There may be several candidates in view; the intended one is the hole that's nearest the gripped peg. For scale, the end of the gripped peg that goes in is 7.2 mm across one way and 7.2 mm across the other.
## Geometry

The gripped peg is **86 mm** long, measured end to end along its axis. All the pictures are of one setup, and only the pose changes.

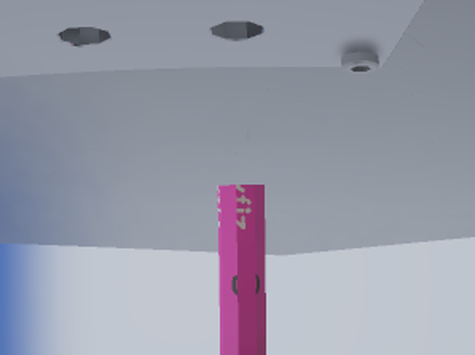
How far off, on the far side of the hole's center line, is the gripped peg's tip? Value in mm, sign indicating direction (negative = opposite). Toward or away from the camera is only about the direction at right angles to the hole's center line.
5.1
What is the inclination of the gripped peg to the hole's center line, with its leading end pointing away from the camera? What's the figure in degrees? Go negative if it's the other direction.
-9
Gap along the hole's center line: 24.6 mm

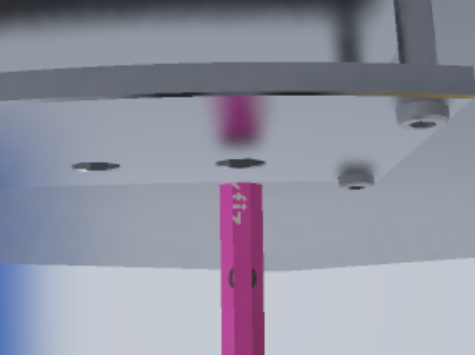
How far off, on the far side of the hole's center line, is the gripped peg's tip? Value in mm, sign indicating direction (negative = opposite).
0.0
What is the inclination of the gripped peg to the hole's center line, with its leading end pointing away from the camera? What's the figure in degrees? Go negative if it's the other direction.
0
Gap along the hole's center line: 3.8 mm

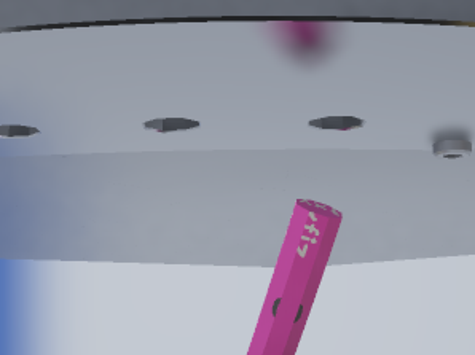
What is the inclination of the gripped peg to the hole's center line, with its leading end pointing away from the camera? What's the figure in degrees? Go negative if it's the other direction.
-22
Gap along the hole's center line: 13.0 mm

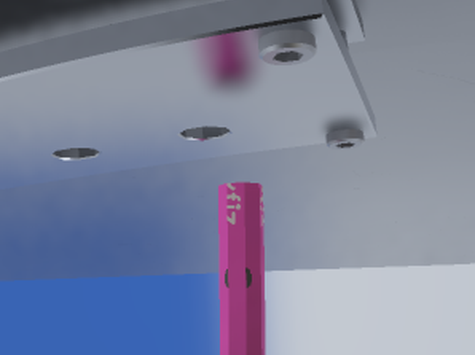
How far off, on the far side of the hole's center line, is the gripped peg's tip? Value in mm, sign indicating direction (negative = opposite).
0.7
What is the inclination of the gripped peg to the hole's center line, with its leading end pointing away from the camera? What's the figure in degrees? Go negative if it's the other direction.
-1
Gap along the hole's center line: 9.5 mm
